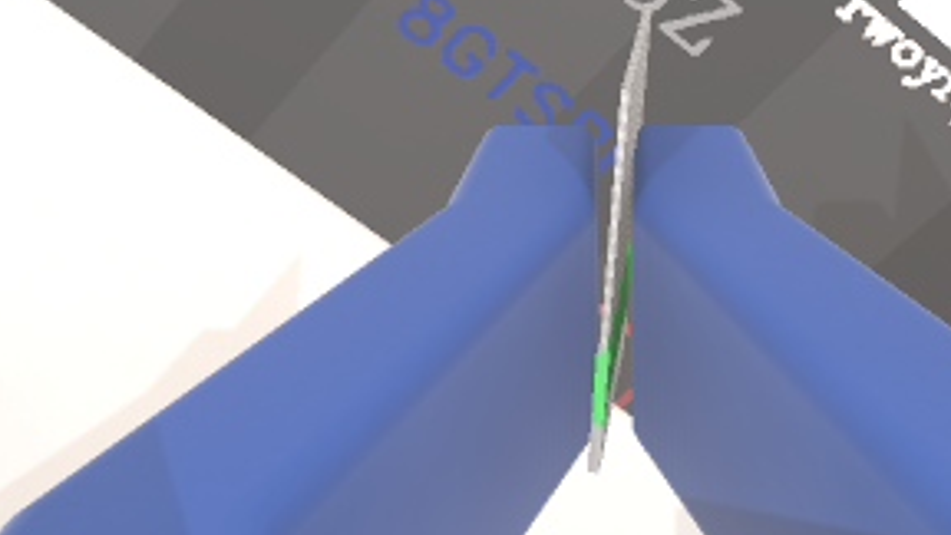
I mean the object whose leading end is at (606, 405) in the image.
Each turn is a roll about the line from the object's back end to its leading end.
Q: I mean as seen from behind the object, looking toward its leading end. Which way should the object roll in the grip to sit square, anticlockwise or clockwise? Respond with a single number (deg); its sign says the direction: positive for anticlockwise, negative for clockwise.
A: 5
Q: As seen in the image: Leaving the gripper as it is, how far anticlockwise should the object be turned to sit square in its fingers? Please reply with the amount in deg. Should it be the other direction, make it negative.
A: 5
